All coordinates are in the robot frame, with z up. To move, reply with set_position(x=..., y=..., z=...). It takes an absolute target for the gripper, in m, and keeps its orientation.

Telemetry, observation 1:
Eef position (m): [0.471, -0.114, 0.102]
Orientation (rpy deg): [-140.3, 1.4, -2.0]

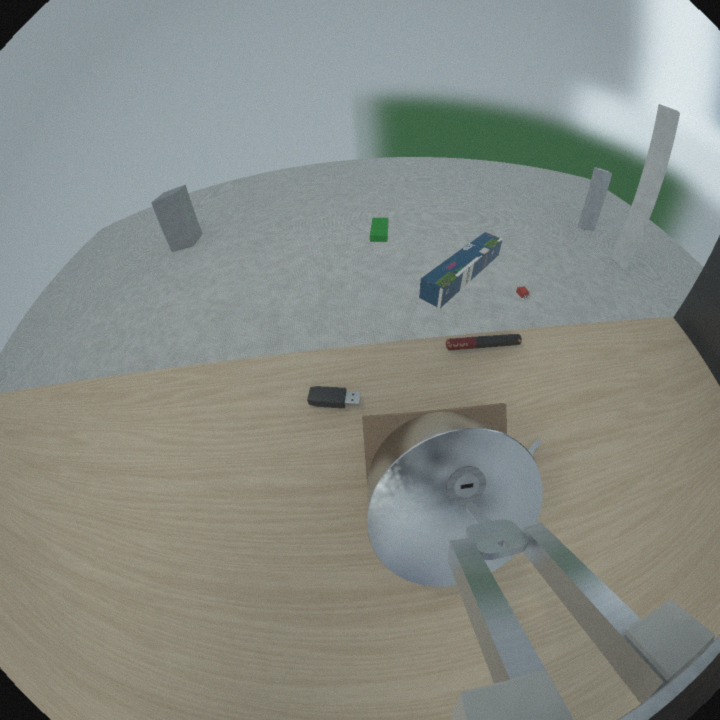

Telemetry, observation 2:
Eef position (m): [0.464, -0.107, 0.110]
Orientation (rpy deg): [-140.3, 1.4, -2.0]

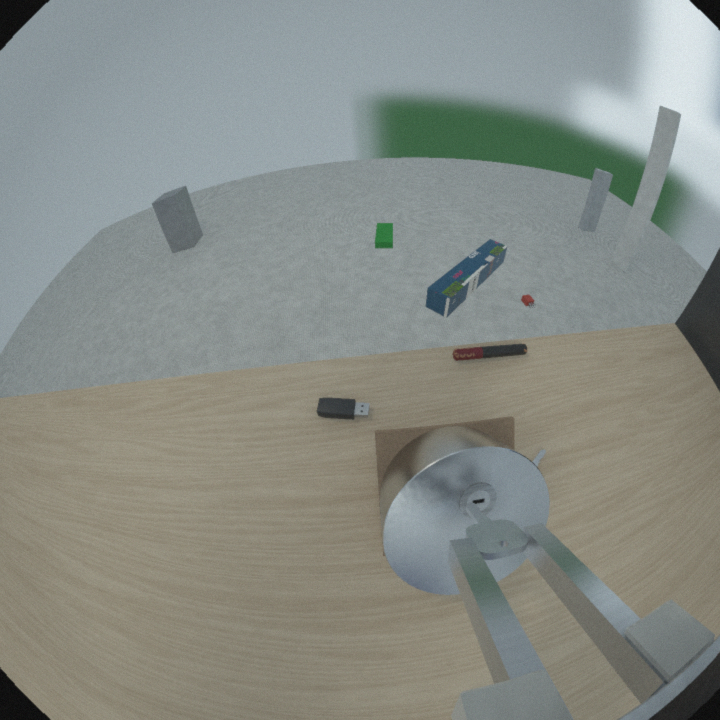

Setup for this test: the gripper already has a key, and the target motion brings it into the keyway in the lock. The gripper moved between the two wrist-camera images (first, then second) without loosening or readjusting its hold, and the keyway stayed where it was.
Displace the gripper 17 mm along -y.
set_position(x=0.464, y=-0.124, z=0.110)

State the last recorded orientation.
[-140.3, 1.4, -2.0]
